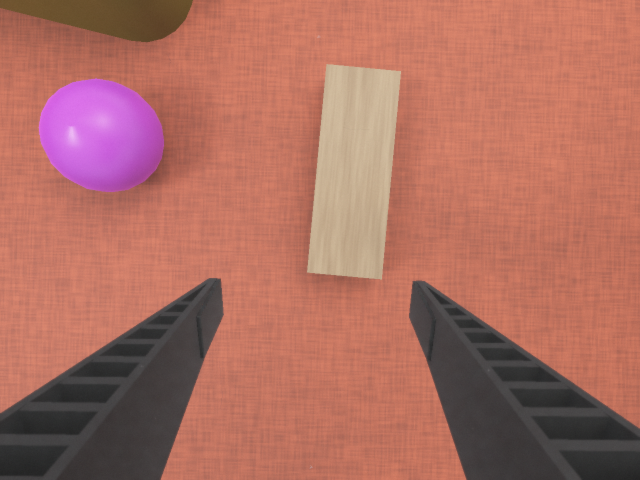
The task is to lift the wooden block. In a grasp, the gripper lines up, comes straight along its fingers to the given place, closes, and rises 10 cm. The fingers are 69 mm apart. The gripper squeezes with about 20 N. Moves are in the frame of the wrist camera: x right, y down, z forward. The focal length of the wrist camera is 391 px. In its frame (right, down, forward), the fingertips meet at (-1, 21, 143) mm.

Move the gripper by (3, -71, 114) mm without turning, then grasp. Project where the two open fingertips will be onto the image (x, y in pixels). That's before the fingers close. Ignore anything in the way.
(270, 163) and (374, 165)

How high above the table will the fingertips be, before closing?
12 mm

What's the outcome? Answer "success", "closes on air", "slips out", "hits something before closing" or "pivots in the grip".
hits something before closing

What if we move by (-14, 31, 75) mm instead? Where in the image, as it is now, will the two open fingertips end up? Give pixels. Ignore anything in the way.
(231, 332) and (355, 333)

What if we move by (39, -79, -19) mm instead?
(330, 55) and (546, 58)

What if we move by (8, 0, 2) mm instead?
(244, 296) and (430, 298)

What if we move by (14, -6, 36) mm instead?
(272, 273) and (422, 275)
